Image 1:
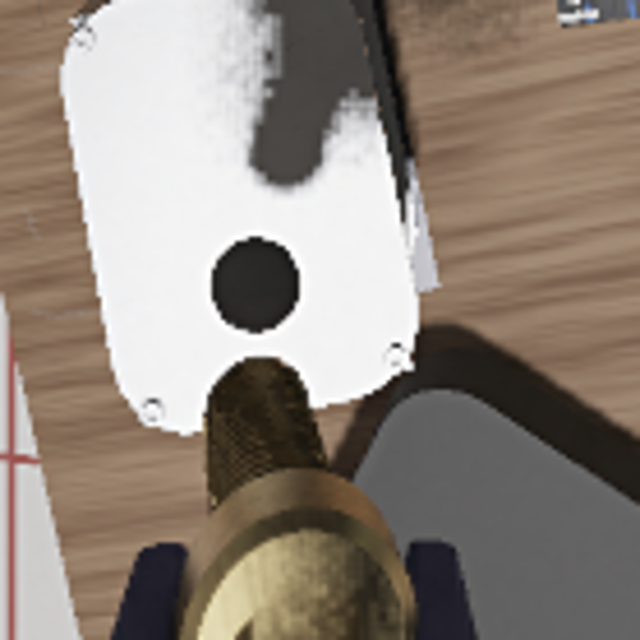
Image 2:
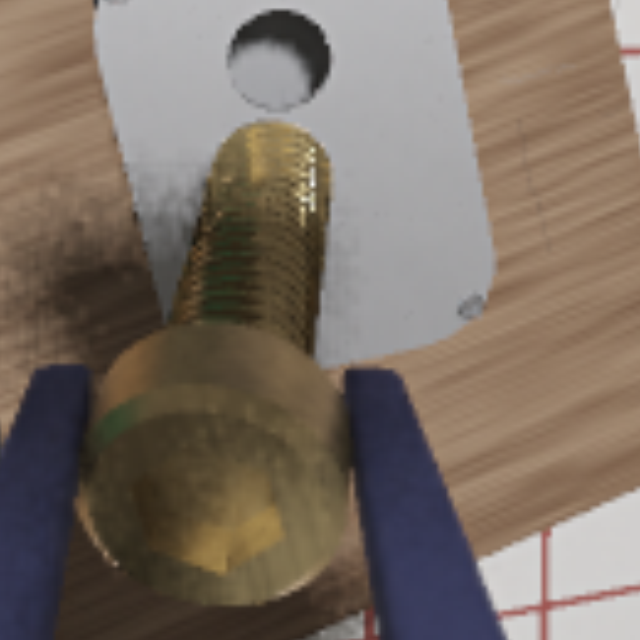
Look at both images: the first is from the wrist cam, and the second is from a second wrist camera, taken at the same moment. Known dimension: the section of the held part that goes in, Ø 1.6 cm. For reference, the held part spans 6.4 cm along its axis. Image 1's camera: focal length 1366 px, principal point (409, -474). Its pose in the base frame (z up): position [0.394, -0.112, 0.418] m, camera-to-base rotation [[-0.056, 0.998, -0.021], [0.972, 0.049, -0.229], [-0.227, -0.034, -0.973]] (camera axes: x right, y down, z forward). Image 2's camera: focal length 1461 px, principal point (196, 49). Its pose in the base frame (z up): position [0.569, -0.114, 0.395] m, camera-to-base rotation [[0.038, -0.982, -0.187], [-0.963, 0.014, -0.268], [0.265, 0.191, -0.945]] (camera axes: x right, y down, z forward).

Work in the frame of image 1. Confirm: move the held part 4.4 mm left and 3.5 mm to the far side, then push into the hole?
No. Swing the held part's back end 8.1 degrees left and 10.7 degrees to the far side, pivoting on its tip. Then make that move, and slide it straight in.
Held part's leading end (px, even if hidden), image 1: (256, 412)
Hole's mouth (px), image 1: (255, 285)
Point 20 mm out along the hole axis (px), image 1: (242, 341)
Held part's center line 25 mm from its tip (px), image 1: (270, 487)
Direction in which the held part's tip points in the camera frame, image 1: [-0.18, 0.23, 0.96]
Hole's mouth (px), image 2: (279, 60)
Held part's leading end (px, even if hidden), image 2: (272, 172)
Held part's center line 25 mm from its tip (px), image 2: (252, 277)
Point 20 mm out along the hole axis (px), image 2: (292, 96)
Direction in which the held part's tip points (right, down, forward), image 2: [0.14, -0.39, 0.91]
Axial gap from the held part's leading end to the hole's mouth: 45.6 mm
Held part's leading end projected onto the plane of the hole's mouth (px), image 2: (247, 77)
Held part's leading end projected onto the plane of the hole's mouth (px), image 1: (283, 270)
